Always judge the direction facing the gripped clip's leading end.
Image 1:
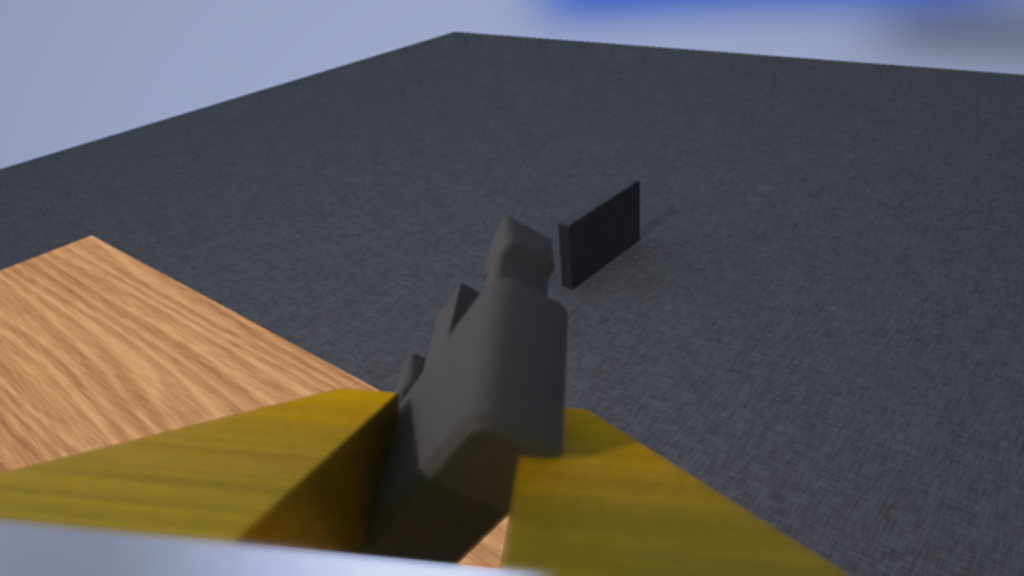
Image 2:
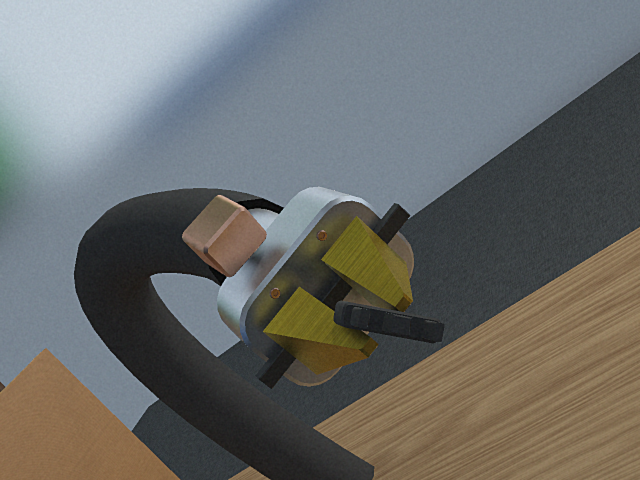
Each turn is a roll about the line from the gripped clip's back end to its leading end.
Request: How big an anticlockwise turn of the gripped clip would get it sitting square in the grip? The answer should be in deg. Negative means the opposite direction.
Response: -29
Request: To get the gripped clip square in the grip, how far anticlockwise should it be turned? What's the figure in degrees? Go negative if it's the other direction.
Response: -29
